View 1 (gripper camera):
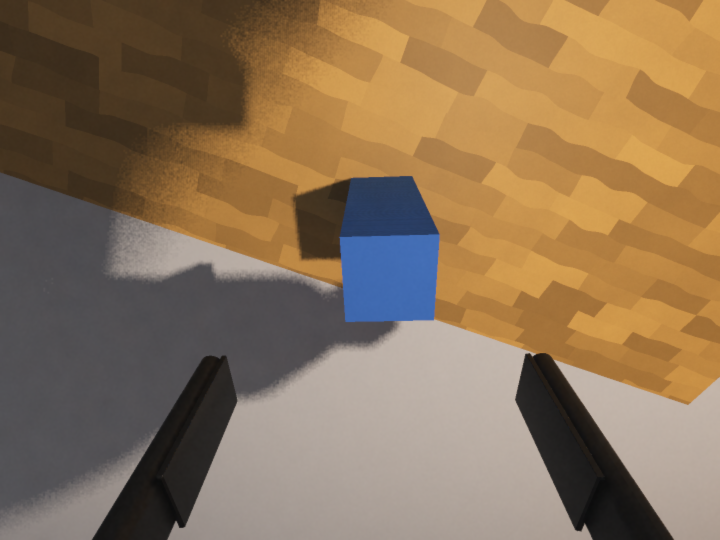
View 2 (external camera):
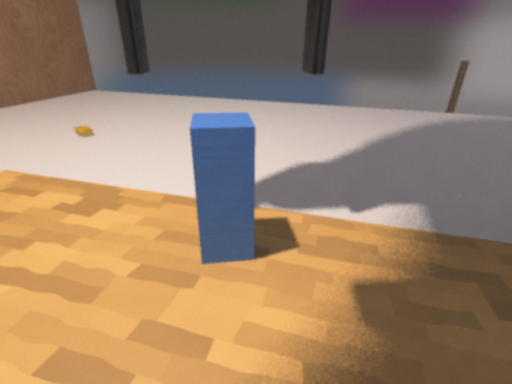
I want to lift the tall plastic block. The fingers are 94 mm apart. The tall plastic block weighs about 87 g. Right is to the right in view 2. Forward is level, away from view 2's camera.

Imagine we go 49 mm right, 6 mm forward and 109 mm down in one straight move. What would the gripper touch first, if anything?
The tall plastic block
